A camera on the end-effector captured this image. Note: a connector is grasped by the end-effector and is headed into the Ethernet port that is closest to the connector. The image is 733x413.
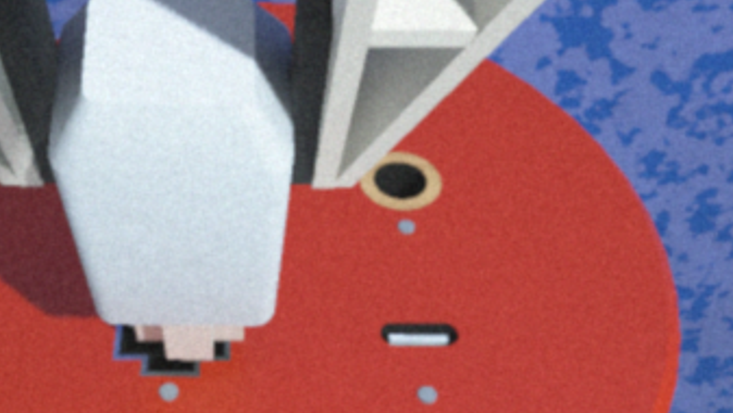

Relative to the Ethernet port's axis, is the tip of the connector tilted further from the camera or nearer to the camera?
Further

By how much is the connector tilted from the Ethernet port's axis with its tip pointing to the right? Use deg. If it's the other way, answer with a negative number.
1

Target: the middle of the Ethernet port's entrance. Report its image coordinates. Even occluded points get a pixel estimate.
[173, 331]

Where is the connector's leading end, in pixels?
[191, 312]

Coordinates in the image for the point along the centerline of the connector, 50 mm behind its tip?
[171, 69]

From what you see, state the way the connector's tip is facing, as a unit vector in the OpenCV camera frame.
[-0.02, 0.42, 0.91]

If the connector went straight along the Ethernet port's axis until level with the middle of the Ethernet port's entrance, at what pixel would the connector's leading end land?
[192, 334]

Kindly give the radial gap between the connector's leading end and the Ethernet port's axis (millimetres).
2.3 mm
